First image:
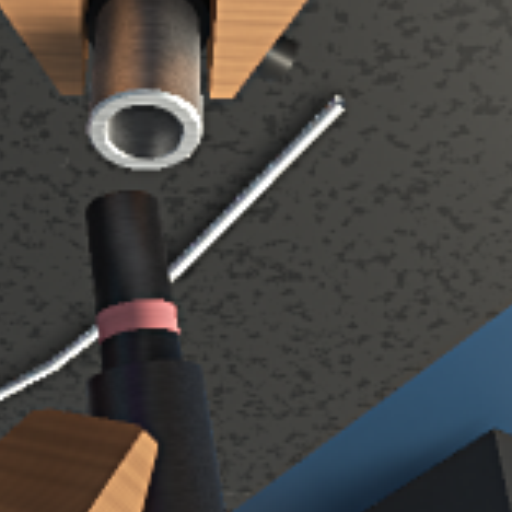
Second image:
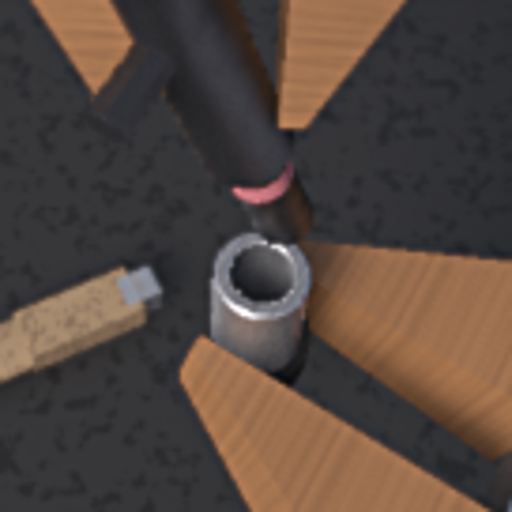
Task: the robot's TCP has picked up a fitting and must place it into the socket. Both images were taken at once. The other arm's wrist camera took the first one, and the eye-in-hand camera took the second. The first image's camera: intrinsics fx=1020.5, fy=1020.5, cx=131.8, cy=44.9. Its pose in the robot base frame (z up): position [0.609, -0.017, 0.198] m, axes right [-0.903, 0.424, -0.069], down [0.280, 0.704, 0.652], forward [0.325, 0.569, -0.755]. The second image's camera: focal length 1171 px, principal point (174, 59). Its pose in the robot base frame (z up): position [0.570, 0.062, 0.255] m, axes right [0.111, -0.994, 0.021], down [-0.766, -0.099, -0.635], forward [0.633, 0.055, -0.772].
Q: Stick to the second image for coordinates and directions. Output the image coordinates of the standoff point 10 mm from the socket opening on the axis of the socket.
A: (267, 235)
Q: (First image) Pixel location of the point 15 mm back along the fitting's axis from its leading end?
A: (140, 350)
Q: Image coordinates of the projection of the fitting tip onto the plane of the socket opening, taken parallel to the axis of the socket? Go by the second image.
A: (279, 265)
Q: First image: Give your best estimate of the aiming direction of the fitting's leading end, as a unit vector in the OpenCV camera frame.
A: [-0.12, -0.83, 0.54]
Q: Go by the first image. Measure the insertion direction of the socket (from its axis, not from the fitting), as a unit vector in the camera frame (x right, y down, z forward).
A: [0.03, -0.66, 0.75]
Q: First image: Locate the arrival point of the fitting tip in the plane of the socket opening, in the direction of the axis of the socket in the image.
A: (126, 124)
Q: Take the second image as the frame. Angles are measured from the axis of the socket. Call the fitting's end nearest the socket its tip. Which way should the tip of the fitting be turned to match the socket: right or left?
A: Left
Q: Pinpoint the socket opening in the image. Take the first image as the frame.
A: (144, 133)
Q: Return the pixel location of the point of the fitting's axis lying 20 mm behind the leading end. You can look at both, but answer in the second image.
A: (241, 134)
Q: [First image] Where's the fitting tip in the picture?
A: (121, 205)
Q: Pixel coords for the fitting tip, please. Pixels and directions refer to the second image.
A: (285, 221)
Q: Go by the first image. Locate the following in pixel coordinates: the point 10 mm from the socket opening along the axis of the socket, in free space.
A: (142, 202)
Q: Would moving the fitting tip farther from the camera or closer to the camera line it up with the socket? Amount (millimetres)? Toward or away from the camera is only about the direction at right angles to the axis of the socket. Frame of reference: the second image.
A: 1 mm closer
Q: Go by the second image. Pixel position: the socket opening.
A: (262, 272)
